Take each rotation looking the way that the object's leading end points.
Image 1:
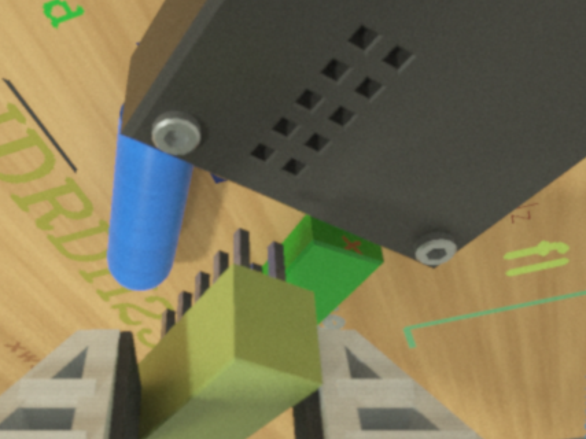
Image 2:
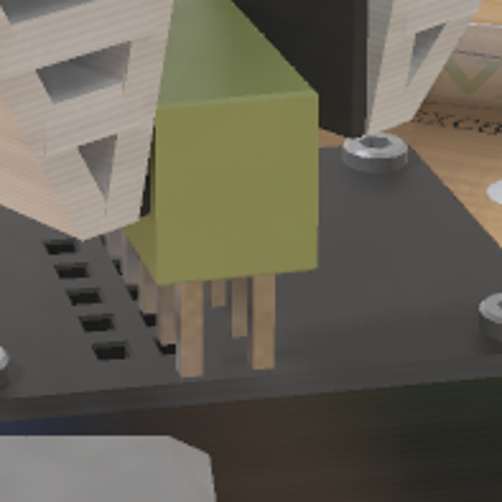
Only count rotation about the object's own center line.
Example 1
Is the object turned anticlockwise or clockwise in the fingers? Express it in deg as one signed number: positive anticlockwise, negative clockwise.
-30

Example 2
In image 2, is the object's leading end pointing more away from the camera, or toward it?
Away
